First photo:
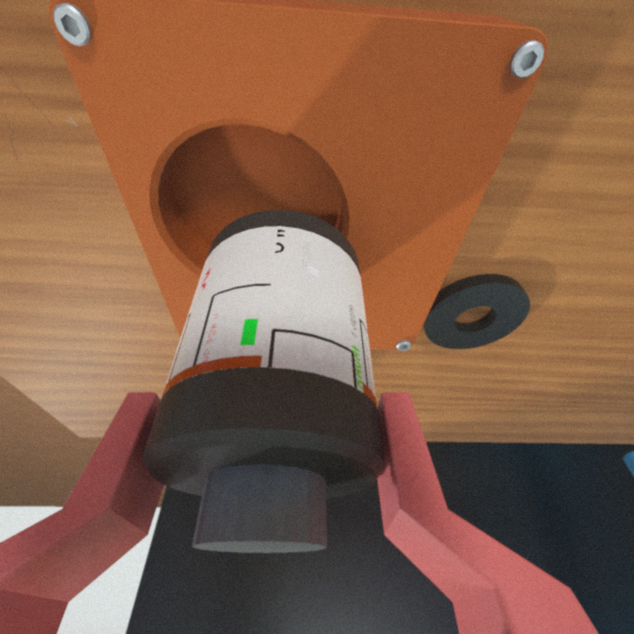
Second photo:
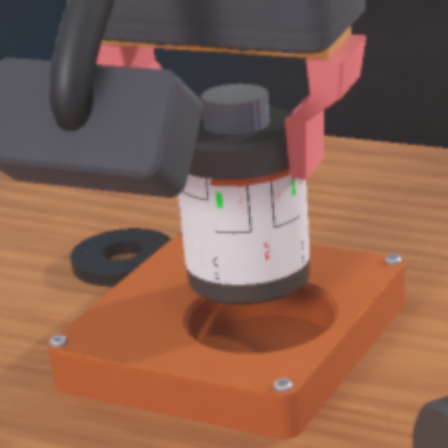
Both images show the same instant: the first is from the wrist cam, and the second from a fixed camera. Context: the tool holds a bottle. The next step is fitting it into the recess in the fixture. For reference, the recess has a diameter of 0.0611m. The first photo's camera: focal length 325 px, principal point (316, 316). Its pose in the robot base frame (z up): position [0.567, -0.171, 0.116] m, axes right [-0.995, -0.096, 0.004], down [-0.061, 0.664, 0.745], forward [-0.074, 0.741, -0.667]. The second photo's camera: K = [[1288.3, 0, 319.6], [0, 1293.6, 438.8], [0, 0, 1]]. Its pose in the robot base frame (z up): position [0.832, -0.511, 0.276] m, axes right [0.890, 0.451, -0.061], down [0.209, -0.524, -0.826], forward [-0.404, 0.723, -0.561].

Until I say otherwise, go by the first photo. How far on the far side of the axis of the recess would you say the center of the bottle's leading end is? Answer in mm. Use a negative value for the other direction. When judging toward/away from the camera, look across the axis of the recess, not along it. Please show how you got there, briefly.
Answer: The first photo: leading end at (284, 272), recess at (252, 226)
The second photo: leading end at (249, 279), recess at (260, 313)
Let g be the gap along the axis, d the offset away from the first photo's camera, and s the offset to the right in the first photo
s ≈ 13.1 mm
In the first photo it looks 12.0 mm out along the axis: 0.56 g + 0.82 d - 0.08 s = 12.0
In the second photo it looks 14.7 mm out along the axis: 0.88 g + 0.37 d + 0.3 s = 14.7
Solving: g = 7.8 mm, d = 10.6 mm
Final answer: 10.6
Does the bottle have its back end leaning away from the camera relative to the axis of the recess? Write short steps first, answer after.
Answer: If it were straight, the bottle would be seen about 41° from end-on
It's seen about 43° from end-on
Its back end leans 43 - 41 = 2° away from the camera, so its leading end points toward the camera
Final answer: Yes
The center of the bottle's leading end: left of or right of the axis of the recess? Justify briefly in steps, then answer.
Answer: Leading end at (284, 272), recess at (252, 226)
Gap along the axis ≈ 7.7 mm
Pushed straight in, it lands at (286, 258)
Its miss has a component of 37.9 px right
Scale that way ≈ 2.89 px/mm
Offset = 37.9 / 2.89 = 13.1 mm
Final answer: Right
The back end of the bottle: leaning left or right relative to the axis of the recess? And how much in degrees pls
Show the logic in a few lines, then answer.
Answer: Leading end at (284, 272)
50 mm back along its center line: (273, 406)
If it were straight, that would be at (272, 403)
The difference has a component of 1.9 px right
At about 3.99 px/mm, that's 1.9 / 3.99 = 0.5 mm
Its back end leans asin(0.5 / 50) = 1° that way, so its leading end points left
Final answer: Right, 1 degree
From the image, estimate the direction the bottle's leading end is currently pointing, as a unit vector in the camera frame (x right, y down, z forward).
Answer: [0.00, -0.77, 0.64]
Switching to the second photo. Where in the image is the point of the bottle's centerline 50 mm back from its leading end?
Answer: (240, 165)
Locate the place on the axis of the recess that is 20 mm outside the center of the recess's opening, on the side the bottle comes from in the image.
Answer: (256, 270)
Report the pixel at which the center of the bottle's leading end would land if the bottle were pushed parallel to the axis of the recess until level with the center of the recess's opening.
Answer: (251, 295)
